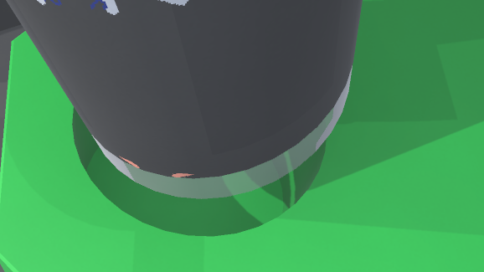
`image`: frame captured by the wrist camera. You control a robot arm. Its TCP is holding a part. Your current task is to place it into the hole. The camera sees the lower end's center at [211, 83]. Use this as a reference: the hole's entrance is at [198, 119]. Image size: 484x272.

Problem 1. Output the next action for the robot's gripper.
Swing the part's back end 15° to the right and 5° further from the camera, pivoting on its lower end. Shift the part 1.2 mm to the left and 5.6 mm nearer to the camera. Then push it straight in.
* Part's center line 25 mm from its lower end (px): [196, 16]
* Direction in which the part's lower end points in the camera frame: [0.27, 0.35, 0.90]
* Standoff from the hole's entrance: 8.3 mm
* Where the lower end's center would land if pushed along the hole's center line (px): [207, 102]
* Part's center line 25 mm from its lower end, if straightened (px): [228, 11]
